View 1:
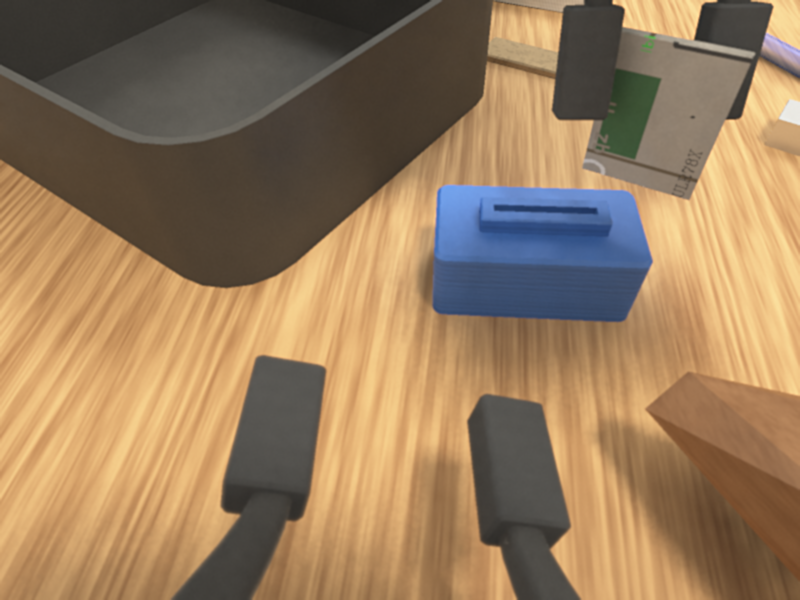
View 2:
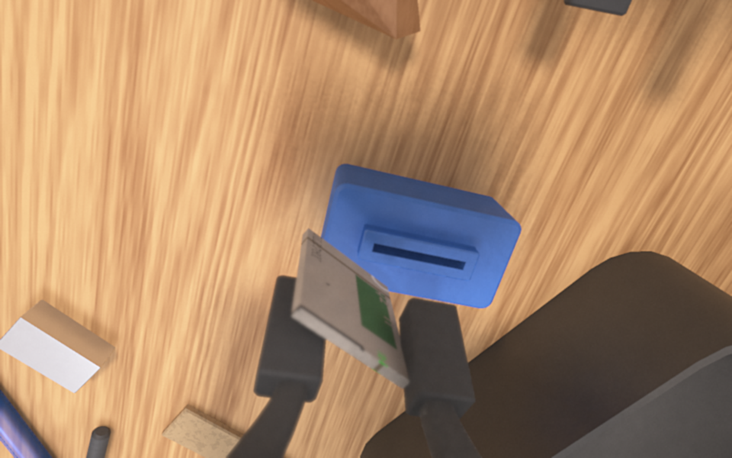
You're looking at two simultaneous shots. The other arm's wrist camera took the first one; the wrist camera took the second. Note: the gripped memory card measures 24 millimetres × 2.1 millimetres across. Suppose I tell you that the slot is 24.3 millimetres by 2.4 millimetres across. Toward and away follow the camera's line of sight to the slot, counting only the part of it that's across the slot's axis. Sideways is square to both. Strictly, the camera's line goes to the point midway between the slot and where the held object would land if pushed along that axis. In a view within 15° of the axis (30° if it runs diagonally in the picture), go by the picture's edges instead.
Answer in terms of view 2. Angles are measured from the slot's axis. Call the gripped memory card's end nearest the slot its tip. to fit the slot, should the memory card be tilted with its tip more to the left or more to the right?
right
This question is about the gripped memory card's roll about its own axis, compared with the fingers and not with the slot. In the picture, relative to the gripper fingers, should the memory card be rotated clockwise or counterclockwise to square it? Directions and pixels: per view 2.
It should be rotated counterclockwise.
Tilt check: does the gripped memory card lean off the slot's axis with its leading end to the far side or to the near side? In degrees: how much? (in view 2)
1 degree to the near side
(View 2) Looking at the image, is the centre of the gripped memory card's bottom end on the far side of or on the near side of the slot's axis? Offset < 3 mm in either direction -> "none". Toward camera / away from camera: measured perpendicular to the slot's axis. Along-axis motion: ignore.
near side
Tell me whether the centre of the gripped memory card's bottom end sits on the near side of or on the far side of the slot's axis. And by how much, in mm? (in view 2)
6.8 mm to the near side
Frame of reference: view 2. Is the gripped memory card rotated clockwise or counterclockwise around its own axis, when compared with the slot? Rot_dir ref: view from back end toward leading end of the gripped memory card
clockwise
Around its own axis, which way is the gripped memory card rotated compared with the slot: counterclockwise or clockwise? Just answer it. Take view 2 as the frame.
clockwise
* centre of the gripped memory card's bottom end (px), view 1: (634, 181)
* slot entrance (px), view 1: (545, 209)
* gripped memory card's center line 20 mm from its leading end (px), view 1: (662, 100)
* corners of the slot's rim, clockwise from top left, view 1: (493, 204), (597, 207), (598, 214), (493, 211)
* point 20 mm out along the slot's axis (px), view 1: (562, 136)
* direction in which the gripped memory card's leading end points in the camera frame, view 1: [0.05, 0.64, 0.77]
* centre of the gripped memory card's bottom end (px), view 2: (346, 261)
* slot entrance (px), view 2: (419, 256)
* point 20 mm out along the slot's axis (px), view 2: (435, 299)
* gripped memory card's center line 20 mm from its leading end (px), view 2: (350, 309)
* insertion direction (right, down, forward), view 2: [-0.05, -0.38, 0.92]
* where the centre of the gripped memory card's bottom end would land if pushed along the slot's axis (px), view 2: (346, 247)
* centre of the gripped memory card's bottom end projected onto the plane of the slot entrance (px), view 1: (625, 207)
